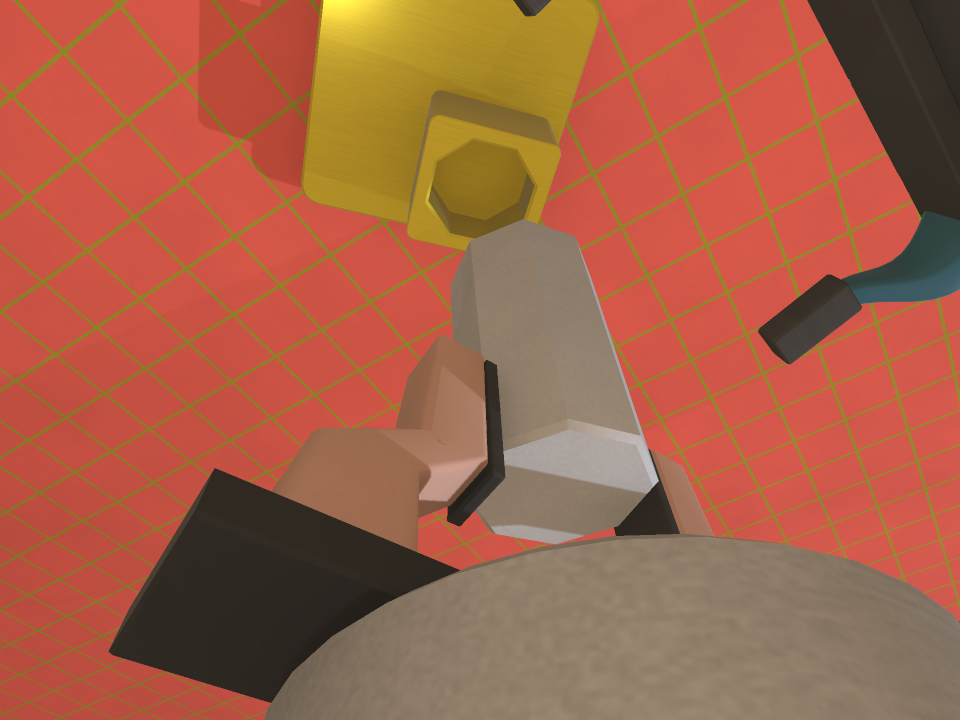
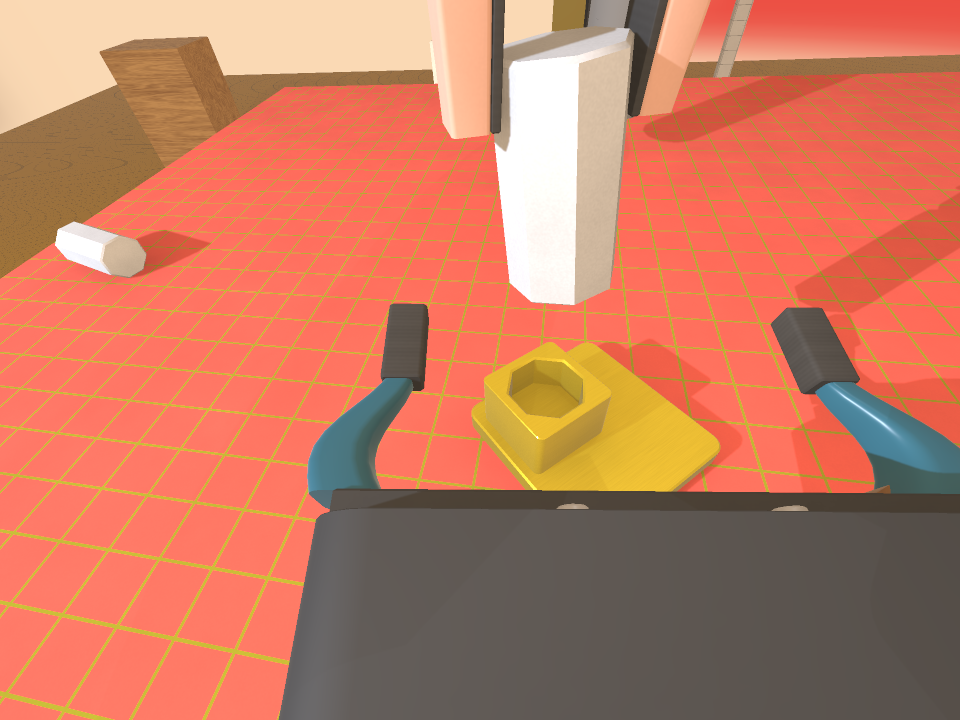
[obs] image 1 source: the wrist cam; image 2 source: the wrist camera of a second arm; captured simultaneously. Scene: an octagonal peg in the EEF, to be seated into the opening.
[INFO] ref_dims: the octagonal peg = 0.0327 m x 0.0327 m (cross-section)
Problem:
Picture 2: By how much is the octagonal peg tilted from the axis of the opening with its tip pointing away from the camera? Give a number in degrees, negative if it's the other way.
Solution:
-1
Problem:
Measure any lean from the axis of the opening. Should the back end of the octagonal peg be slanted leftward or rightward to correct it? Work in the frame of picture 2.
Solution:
It should be slanted rightward.
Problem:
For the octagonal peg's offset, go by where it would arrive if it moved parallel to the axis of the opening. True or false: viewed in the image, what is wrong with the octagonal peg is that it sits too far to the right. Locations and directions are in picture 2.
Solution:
True
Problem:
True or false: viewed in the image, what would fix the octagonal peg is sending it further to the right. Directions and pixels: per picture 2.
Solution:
False
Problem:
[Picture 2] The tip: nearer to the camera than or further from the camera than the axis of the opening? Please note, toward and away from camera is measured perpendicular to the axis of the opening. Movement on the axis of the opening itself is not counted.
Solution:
nearer
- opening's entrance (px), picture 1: [481, 194]
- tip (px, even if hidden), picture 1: [520, 279]
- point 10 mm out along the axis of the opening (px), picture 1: [482, 206]
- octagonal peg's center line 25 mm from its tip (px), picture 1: [533, 343]
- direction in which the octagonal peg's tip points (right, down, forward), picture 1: [-0.07, -0.66, 0.74]
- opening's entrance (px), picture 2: [546, 385]
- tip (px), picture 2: [561, 276]
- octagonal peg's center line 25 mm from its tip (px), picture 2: [560, 207]
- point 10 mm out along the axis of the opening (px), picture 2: [547, 371]
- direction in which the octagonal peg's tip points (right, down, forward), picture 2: [0.15, 0.70, 0.69]
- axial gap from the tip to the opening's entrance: 69 mm
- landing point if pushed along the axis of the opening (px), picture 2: [547, 401]
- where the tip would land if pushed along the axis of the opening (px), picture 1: [503, 177]
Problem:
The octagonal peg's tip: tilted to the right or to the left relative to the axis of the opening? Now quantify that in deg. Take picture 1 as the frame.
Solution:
1° left
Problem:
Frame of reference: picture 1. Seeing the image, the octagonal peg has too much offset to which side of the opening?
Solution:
The right
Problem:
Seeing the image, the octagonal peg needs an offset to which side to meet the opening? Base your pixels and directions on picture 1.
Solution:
The left
